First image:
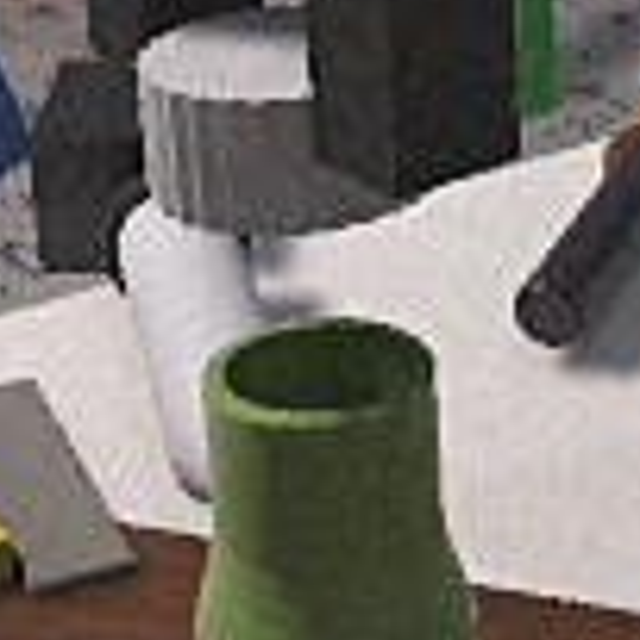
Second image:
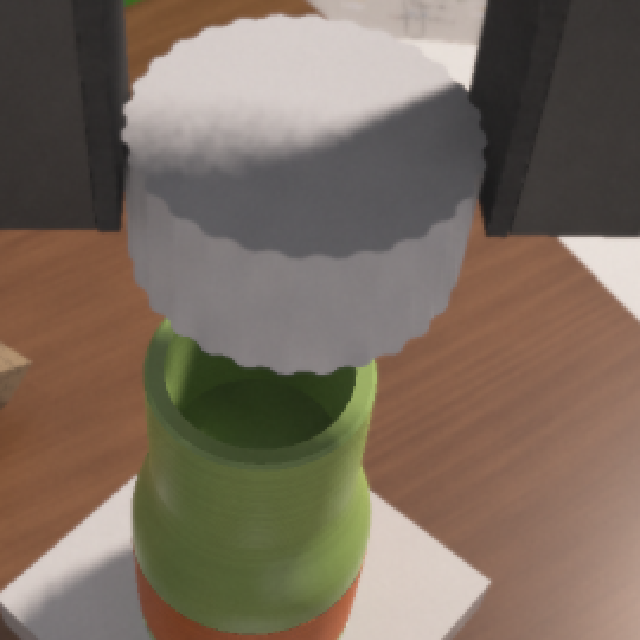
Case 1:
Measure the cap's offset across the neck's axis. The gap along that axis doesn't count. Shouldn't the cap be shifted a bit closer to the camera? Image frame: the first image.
Yes
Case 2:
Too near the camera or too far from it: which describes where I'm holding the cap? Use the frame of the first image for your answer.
Too far from it.
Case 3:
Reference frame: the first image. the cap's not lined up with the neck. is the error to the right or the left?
to the left
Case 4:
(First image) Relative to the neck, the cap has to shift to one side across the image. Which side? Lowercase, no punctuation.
right
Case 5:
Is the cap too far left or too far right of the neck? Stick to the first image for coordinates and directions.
left
